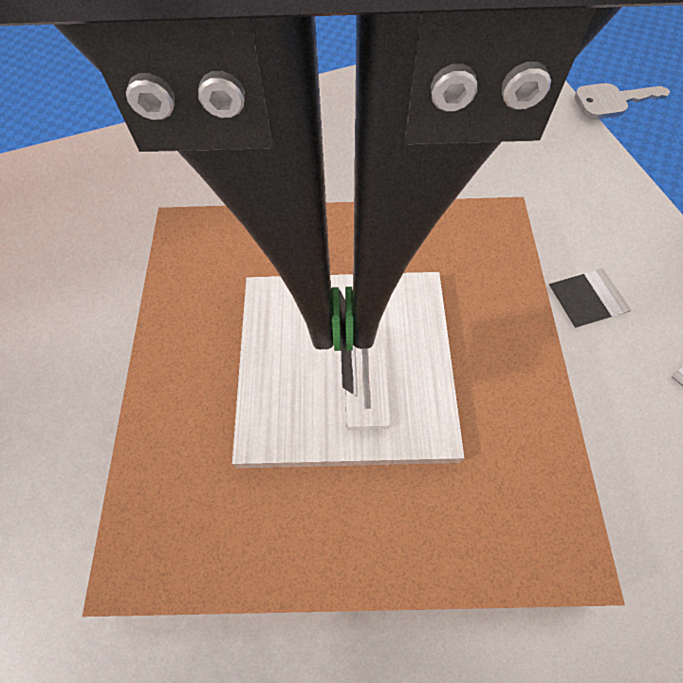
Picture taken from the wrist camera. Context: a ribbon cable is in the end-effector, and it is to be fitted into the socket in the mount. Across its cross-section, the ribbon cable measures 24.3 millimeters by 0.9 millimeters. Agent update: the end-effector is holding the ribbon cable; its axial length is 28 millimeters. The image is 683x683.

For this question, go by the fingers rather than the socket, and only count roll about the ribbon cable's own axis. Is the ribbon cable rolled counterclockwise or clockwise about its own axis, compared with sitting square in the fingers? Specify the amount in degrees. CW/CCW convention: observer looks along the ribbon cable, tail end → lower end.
Counterclockwise, 1°
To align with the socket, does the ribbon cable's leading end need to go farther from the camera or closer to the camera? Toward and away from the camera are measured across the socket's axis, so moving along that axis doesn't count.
Farther
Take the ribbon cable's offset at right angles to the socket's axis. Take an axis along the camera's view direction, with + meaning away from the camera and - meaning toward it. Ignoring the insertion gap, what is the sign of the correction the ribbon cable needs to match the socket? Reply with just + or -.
+
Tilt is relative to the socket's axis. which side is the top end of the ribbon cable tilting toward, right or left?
left
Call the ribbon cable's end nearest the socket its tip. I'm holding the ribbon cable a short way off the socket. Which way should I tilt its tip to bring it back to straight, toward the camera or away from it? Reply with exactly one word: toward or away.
toward
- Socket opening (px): (365, 374)
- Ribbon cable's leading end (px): (354, 355)
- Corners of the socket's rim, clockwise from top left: (361, 342), (367, 342), (370, 408), (364, 408)
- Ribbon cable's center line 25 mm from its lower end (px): (343, 340)
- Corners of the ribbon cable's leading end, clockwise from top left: (351, 317), (354, 316), (357, 395), (354, 395)
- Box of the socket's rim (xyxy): [361, 342, 370, 408]
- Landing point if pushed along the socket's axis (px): (353, 389)
